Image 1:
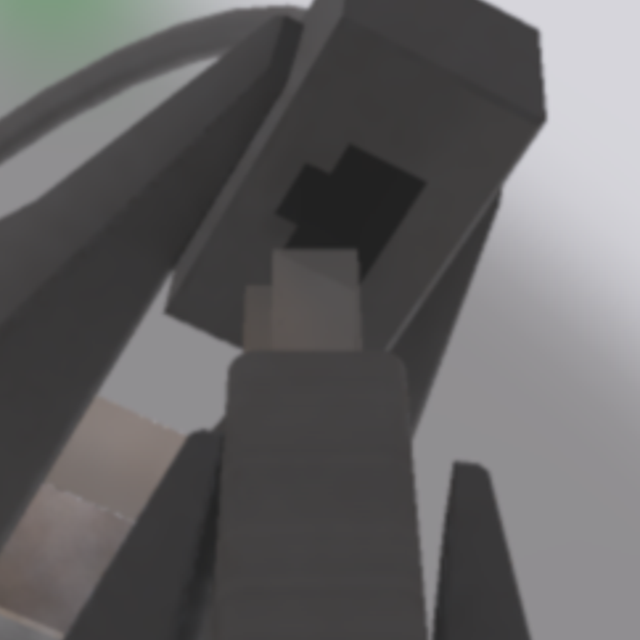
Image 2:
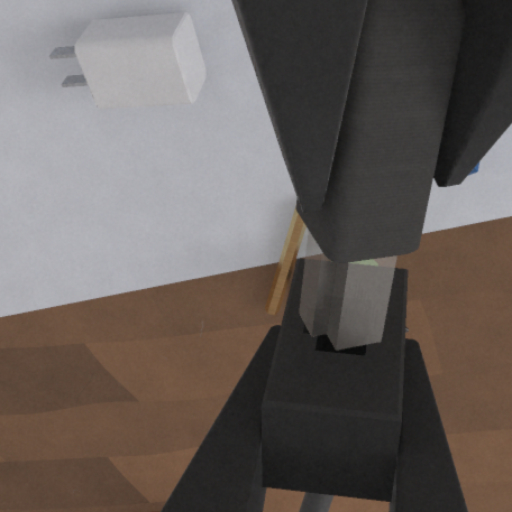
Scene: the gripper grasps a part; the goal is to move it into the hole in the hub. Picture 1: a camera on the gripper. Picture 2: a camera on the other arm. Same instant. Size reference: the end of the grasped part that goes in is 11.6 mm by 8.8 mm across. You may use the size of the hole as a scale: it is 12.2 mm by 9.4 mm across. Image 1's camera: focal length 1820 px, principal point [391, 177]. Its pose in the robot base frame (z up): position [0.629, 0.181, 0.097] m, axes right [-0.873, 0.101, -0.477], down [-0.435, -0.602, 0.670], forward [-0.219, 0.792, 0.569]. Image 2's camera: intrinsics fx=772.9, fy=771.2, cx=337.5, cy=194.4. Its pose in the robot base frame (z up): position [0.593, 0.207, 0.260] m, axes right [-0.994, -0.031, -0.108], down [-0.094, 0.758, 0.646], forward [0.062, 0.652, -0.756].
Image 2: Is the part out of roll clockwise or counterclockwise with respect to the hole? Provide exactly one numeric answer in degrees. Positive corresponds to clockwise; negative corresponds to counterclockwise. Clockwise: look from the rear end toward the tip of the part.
-28
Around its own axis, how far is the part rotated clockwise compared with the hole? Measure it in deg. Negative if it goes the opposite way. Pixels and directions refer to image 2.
-28
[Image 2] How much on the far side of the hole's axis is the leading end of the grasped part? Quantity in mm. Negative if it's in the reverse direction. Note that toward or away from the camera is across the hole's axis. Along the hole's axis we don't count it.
-6
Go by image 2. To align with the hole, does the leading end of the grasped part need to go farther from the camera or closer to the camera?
Farther
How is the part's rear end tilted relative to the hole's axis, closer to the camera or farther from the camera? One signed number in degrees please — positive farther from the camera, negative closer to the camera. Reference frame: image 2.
2
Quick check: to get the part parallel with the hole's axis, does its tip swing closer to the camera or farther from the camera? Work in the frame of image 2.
Farther
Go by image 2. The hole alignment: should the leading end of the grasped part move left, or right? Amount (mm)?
0 mm
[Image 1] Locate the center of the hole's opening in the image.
[352, 218]
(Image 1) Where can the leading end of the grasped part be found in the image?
[314, 309]
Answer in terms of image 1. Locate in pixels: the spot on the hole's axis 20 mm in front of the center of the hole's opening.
[338, 363]
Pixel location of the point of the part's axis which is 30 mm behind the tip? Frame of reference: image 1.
[318, 562]
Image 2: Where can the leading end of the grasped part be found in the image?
[342, 319]
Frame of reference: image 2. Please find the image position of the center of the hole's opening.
[344, 324]
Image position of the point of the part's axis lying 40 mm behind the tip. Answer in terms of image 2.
[383, 45]
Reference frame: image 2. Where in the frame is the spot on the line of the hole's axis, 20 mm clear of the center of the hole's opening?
[351, 213]
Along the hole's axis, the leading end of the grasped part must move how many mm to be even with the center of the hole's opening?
6 mm
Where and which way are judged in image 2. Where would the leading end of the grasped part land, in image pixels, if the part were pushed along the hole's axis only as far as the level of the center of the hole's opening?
[340, 351]
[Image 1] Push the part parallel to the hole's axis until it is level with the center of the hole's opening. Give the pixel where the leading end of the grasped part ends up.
[319, 268]
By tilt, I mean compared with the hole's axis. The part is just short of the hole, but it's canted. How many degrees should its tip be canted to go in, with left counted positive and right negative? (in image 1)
-4°
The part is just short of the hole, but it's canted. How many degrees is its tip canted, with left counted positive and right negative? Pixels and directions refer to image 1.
+4°
